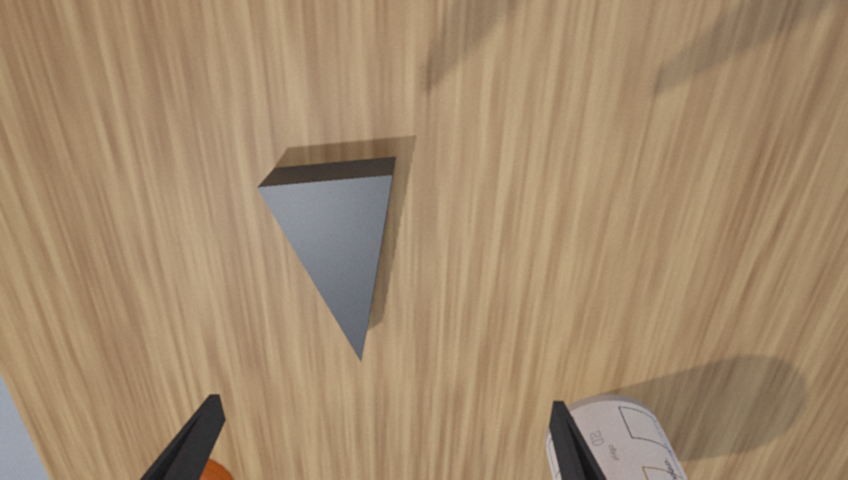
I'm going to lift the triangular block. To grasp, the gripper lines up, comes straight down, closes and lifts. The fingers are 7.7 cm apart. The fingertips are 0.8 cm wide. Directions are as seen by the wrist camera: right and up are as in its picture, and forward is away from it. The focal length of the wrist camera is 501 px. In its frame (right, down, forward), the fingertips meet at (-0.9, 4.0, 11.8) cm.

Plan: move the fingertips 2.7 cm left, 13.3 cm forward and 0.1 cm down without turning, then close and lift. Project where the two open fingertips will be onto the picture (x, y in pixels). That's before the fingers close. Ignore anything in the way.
(275, 319) and (429, 322)

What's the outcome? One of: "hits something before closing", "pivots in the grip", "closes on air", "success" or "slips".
success

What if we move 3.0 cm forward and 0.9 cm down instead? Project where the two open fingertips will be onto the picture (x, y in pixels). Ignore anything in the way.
(264, 403) and (524, 408)

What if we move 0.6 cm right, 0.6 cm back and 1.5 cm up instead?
(238, 351) and (585, 357)

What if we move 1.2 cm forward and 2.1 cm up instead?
(240, 312) and (539, 317)

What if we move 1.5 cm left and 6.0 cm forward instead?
(248, 350) and (464, 354)

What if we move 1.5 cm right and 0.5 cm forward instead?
(292, 401) and (608, 407)

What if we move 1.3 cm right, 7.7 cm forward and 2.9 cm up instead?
(336, 266) and (534, 269)
